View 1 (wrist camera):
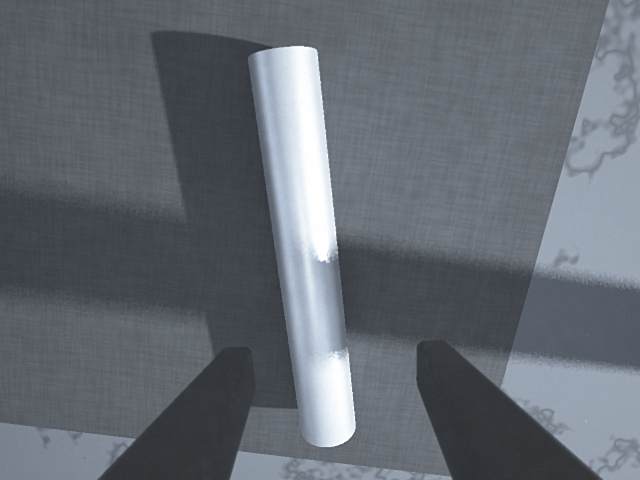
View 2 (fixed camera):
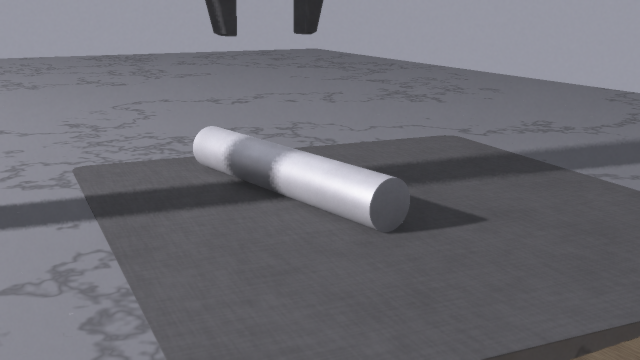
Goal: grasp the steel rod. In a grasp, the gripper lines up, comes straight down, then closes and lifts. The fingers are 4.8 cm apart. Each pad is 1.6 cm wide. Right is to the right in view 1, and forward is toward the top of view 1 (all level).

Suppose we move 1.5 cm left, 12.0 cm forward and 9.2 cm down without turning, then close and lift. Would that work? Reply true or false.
false
